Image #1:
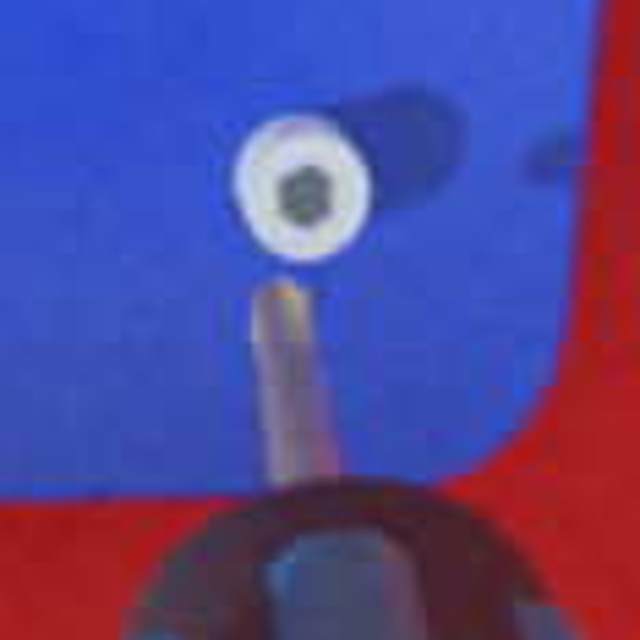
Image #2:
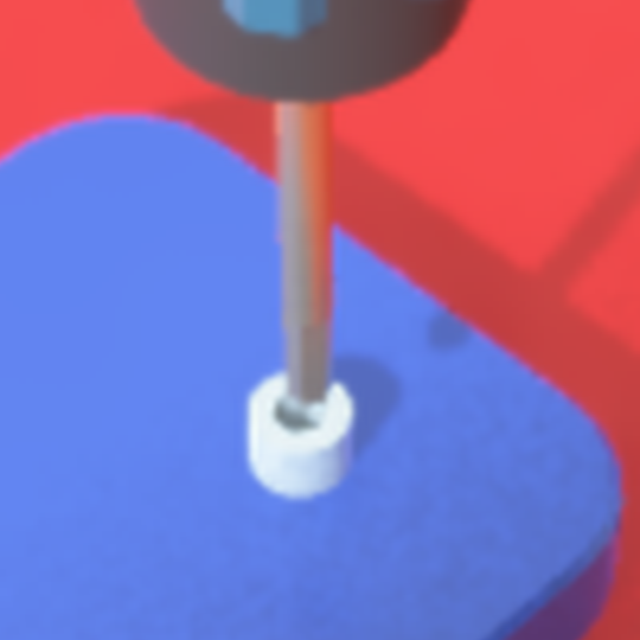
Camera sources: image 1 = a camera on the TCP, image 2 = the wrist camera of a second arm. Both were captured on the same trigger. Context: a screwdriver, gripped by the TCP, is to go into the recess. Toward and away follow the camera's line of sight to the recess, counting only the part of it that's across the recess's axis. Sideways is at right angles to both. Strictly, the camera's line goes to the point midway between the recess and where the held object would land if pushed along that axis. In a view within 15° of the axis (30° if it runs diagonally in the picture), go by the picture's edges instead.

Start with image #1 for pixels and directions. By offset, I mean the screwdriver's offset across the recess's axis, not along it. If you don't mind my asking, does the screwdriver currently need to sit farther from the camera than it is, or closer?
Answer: closer
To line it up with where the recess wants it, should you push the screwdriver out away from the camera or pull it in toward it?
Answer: Pull in
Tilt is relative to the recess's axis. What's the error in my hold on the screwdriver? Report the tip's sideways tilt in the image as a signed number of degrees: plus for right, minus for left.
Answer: 5°
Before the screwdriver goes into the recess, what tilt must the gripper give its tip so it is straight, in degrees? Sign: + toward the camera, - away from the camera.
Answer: -2°
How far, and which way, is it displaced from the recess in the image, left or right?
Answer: 4.2 mm left
